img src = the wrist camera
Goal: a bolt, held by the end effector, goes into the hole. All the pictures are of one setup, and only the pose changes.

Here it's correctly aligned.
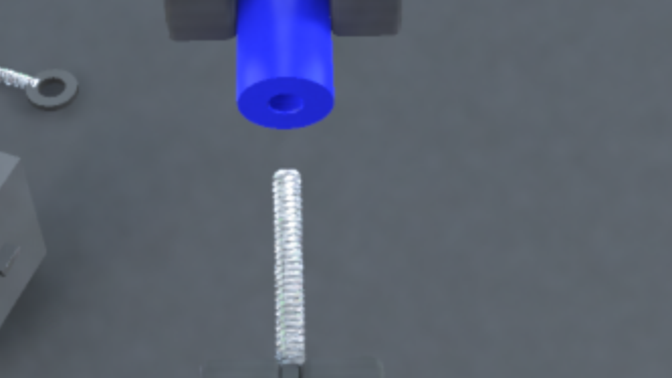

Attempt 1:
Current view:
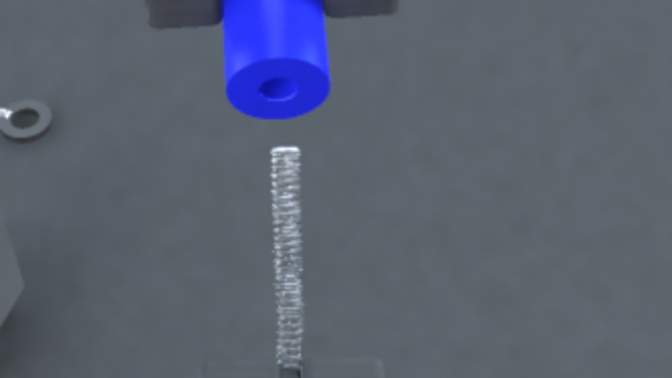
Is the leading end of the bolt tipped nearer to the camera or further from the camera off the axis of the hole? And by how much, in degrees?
Nearer, 23°
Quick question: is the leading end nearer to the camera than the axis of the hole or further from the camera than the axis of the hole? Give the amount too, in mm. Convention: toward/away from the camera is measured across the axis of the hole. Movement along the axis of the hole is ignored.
Further, 1.2 mm
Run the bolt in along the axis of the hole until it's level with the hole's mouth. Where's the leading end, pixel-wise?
(281,94)

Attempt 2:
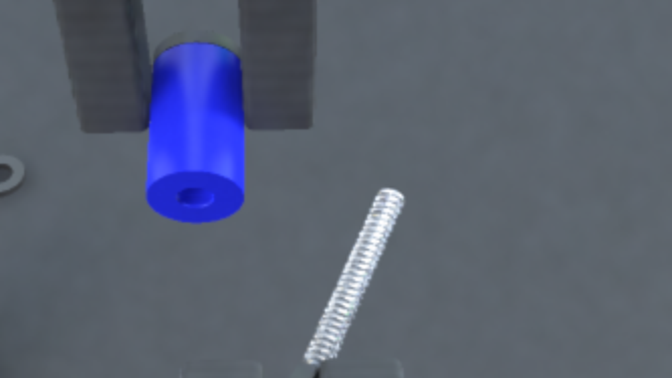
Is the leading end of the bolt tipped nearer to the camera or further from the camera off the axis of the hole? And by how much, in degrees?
Nearer, 1°
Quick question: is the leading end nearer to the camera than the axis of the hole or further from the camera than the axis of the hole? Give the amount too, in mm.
Nearer, 1.9 mm
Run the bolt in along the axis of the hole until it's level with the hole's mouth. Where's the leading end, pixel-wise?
(391,185)

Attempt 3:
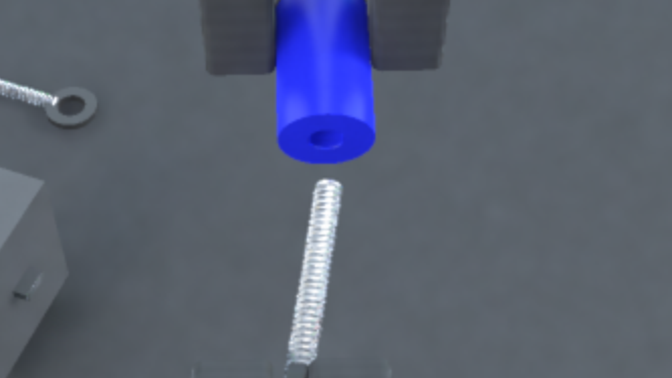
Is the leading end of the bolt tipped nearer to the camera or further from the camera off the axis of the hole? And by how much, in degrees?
Further, 5°
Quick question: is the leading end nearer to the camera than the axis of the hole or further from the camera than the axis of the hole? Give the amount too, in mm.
Further, 1.5 mm
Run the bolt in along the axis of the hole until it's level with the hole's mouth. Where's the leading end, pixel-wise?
(327,145)

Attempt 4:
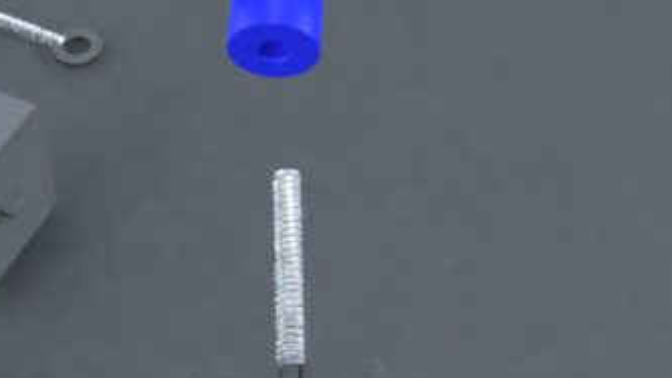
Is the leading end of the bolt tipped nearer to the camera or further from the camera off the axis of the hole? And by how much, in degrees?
0°
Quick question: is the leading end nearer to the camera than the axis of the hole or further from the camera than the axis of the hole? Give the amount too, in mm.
Nearer, 2.0 mm
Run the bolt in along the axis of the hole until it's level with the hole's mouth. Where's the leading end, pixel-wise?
(296,45)

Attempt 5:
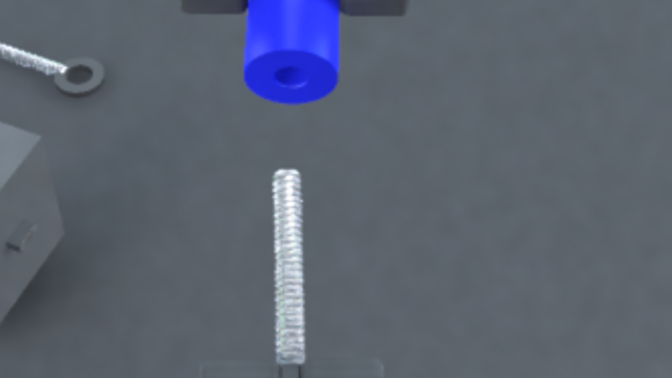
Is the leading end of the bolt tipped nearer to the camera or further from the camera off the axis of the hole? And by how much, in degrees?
Nearer, 1°
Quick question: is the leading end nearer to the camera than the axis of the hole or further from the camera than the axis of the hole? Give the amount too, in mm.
Nearer, 1.4 mm
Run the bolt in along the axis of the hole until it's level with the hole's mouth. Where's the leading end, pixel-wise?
(291,72)

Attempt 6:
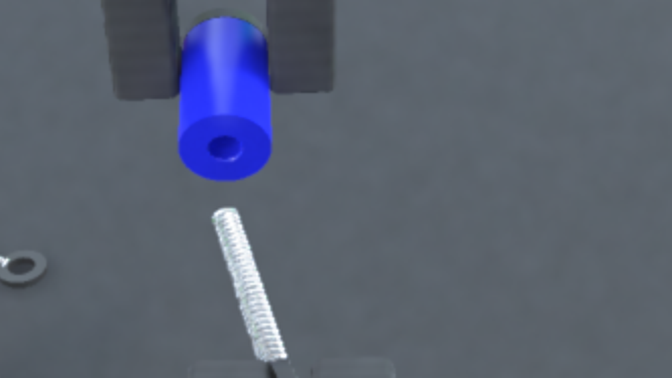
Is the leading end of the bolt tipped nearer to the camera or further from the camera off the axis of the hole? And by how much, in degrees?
Further, 1°
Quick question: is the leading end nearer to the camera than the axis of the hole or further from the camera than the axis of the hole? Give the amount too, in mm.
Further, 2.9 mm
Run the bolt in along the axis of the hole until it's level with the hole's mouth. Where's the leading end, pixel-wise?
(225,162)
